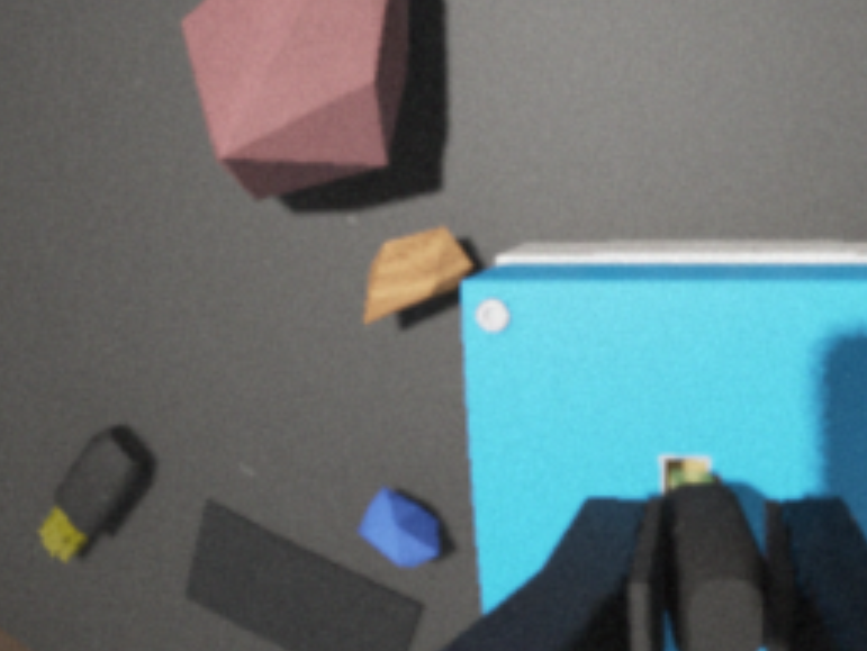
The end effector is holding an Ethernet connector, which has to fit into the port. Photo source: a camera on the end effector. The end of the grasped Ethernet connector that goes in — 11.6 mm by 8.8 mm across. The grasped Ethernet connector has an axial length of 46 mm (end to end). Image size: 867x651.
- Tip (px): (689, 502)
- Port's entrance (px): (685, 492)
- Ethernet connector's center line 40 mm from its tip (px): (720, 606)
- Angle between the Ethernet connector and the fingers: 7.7 deg
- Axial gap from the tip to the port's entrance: 4.8 mm
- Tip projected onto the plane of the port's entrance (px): (690, 493)
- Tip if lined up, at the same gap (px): (684, 502)
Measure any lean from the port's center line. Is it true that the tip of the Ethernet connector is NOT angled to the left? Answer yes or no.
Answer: no
